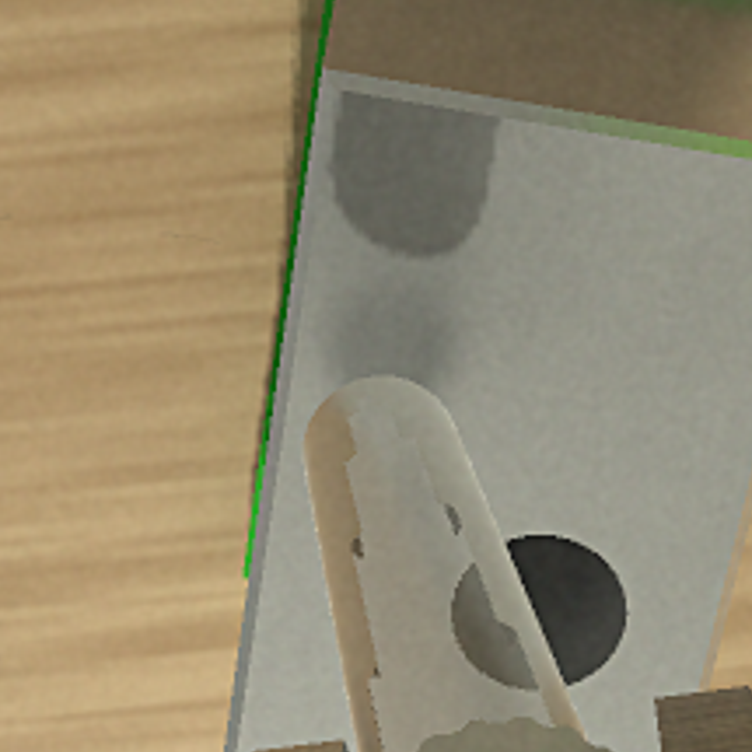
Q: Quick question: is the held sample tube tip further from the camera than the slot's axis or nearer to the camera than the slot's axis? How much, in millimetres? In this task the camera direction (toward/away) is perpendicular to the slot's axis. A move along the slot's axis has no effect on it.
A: nearer, 21.3 mm

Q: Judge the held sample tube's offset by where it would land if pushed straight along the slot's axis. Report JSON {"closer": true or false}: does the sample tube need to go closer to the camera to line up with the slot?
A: {"closer": false}
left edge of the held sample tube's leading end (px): (309, 451)
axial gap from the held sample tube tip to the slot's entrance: 11.0 mm
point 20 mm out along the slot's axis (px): (545, 723)

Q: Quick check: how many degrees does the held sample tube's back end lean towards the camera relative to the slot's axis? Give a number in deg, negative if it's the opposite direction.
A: 9
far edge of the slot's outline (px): (537, 690)

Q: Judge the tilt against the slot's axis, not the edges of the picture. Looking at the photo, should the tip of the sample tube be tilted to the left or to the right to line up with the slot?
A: To the right.

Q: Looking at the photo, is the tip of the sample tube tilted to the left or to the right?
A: To the left.
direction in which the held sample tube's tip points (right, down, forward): [-0.12, -0.34, 0.93]
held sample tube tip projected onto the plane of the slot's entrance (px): (383, 398)
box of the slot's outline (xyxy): [451, 535, 626, 690]
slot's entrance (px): (539, 614)
